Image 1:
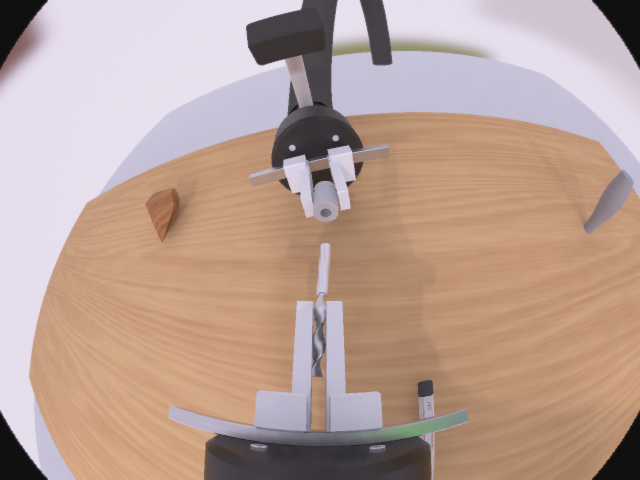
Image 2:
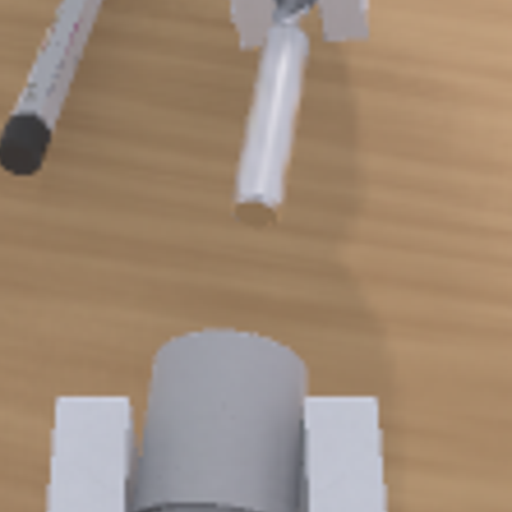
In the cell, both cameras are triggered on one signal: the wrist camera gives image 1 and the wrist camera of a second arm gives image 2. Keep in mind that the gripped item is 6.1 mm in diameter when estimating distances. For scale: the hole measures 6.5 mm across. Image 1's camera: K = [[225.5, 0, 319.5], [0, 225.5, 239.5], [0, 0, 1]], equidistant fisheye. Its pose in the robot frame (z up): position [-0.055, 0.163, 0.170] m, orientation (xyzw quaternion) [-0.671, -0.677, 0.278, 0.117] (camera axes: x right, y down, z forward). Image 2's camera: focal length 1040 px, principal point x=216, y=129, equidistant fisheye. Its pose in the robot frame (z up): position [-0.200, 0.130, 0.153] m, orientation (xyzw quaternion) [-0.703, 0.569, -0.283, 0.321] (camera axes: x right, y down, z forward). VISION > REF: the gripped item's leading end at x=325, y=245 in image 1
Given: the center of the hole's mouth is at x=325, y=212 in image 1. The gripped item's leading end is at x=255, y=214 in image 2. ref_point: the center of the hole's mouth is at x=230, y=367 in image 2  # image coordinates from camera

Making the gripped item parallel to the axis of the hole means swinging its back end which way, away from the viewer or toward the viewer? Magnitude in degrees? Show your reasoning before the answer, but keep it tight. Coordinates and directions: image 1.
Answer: If it were straight, the gripped item would be seen about 49° from end-on
It's seen about 51° from end-on
Its back end leans 51 - 49 = 2° away from the viewer, so its leading end points toward the viewer
=> 2° toward
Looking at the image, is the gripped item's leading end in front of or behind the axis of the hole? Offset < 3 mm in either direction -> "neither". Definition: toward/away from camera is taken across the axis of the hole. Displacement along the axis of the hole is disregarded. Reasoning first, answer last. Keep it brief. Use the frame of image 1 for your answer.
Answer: Image 1: leading end at x=325, y=245, hole at x=325, y=212
Image 2: leading end at x=255, y=214, hole at x=230, y=367
Let g be the gap along the axis, d the offset away from image 1's camera, and s the offset to the right in image 1
s ≈ -0.2 mm
In image 1 it looks 17.2 mm out along the axis: 0.65 g + 0.76 d = 17.2
In image 2 it looks 17.5 mm out along the axis: 0.88 g - 0.47 d - 0.1 s = 17.5
Solving: g = 21.9 mm, d = 3.9 mm
=> Behind
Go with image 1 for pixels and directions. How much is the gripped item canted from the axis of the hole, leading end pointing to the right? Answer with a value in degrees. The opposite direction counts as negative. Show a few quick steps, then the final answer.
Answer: Leading end at x=325, y=245
50 mm back along its center line: x=318, y=339
If it were straight, that would be at x=326, y=339
The difference has a component of 8.1 px to the left
At about 2.47 px/mm, that's 8.1 / 2.47 = 3.3 mm
Its back end leans asin(3.3 / 50) = 4° that way, so its leading end points to the right
=> 4
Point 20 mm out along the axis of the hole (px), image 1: x=326, y=238
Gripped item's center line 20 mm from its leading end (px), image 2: x=277, y=89
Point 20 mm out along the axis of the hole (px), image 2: x=247, y=206
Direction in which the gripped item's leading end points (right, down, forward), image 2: [-0.17, 0.73, -0.66]
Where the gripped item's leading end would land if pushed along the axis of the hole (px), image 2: x=238, y=385
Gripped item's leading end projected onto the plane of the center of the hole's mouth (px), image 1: x=325, y=217
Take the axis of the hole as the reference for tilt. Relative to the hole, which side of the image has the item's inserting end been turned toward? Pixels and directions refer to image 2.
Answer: Left
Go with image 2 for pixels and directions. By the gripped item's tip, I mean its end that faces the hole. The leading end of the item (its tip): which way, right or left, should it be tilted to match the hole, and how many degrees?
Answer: Right, 4°
